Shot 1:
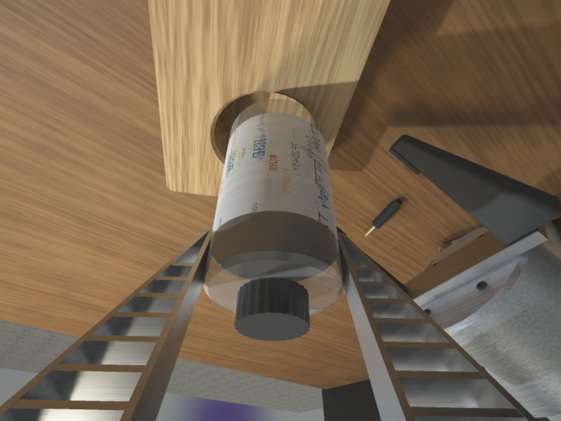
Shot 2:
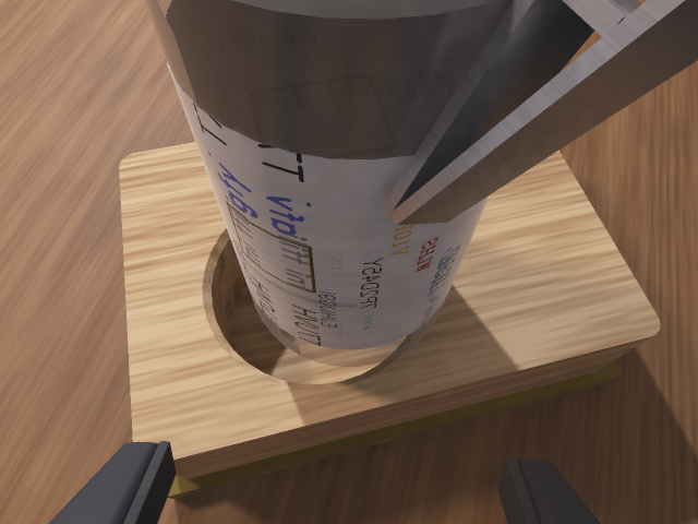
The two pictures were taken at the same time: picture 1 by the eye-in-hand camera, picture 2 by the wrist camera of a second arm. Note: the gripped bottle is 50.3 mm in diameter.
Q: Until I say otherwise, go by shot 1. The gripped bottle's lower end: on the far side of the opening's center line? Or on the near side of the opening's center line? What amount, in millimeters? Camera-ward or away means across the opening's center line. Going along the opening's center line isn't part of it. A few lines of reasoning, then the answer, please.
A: Shot 1: leading end at (277, 139), opening at (266, 141)
Shot 2: leading end at (348, 276), opening at (316, 277)
Let g be the gap along the axis, d the offset away from shot 1's camera, and s the offset to the right in shot 1
s ≈ 6.4 mm
In shot 1 it looks -1.4 mm out along the axis: 0.61 g + 0.79 d - 0.02 s = -1.4
In shot 2 it looks 8.4 mm across the axis (right is positive): -0.96 d + 0.29 s = 8.4
Solving: g = 6.7 mm, d = -6.8 mm
=> Near side, 6.8 mm
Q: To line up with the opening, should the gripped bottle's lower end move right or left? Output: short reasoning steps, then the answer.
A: Leading end at (277, 139), opening at (266, 141)
Gap along the axis ≈ 6.7 mm
Pushed straight in, it lands at (277, 131)
Its miss has a component of 11.4 px right
Scale that way ≈ 1.79 px/mm
Offset = 11.4 / 1.79 = 6.4 mm
=> Left
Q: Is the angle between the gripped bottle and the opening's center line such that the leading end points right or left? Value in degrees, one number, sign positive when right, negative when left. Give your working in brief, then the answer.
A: Leading end at (277, 139)
50 mm back along its center line: (275, 209)
If it were straight, that would be at (278, 210)
The difference has a component of 2.4 px left
At about 2.28 px/mm, that's 2.4 / 2.28 = 1.1 mm
Its back end leans asin(1.1 / 50) = 1° that way, so its leading end points right
=> 1
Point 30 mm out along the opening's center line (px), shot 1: (264, 178)
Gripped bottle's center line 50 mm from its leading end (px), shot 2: (352, 137)
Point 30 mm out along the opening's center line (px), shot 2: (310, 215)
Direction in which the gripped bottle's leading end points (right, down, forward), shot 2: [0.00, 0.49, 0.87]
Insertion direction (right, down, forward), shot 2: [0.00, 0.47, 0.88]
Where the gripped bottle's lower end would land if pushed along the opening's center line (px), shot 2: (348, 287)
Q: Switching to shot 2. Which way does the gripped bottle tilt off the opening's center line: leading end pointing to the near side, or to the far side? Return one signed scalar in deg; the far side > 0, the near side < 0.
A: -1
